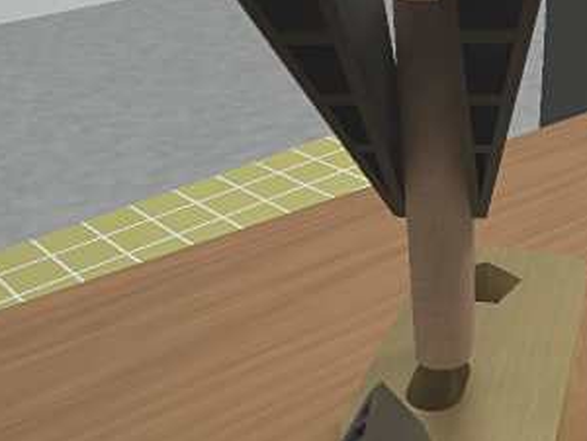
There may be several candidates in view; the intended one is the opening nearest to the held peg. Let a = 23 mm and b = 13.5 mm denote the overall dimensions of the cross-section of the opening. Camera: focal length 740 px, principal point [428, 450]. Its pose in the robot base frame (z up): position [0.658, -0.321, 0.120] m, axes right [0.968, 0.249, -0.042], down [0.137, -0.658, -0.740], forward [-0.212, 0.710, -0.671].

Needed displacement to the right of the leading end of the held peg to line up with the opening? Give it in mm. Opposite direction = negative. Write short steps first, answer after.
Tip at [445, 342], opening at [438, 381]
Gap along the axis ≈ 7.0 mm
Pushed straight in, it lands at [446, 365]
Its miss has a component of 8.0 px to the right
Scale that way ≈ 4.09 px/mm
Offset = 8.0 / 4.09 = 2.0 mm
So: -2.0

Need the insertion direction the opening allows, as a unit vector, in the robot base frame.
[0.00, 0.00, -1.00]

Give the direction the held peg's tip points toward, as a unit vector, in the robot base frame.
[0.00, 0.00, -1.00]

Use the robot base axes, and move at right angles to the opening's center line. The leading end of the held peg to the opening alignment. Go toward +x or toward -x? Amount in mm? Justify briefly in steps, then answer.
Move to the right ≈ -2.0 mm, along [0.97, 0.26, 0.00]
Move away from the viewer ≈ -6.3 mm, along [-0.26, 0.97, 0.00]
x: -2.0 × 0.97 + -6.3 × -0.26 = -0.3 mm
So: -x, 0.3 mm

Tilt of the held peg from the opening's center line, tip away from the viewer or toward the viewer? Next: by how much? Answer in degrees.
0°

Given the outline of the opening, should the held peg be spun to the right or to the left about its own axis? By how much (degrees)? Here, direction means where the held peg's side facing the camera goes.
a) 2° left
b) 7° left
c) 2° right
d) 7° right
b

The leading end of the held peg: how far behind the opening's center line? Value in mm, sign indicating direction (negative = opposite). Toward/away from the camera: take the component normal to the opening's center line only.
6.3

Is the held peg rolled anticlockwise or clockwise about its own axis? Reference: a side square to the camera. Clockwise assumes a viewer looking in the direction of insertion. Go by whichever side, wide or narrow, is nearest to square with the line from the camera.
clockwise

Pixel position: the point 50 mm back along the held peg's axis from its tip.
[438, 127]

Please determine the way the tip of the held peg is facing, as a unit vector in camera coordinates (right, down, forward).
[0.04, 0.74, 0.67]

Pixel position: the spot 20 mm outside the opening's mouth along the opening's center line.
[435, 309]

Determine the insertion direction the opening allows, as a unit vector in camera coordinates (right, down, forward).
[0.04, 0.74, 0.67]
